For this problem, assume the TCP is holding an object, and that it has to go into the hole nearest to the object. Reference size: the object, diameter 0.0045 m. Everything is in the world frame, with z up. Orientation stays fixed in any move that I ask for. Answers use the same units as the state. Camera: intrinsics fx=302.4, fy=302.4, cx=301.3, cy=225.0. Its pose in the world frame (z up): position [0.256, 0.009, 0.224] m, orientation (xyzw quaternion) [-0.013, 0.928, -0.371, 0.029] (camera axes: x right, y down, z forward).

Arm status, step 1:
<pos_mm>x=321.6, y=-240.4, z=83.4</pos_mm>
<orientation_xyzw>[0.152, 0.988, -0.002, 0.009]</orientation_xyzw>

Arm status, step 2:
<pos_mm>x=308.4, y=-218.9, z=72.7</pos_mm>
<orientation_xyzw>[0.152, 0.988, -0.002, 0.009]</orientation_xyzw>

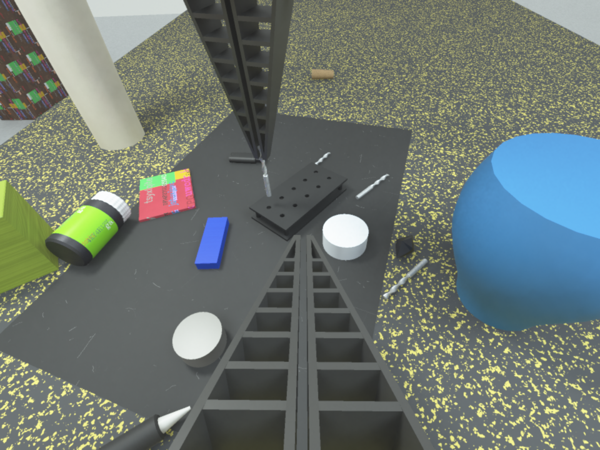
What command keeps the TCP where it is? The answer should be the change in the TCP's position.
x=0.0, y=0.0, z=0.0

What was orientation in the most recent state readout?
[0.152, 0.988, -0.002, 0.009]

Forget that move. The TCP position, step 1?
x=321.6, y=-240.4, z=83.4
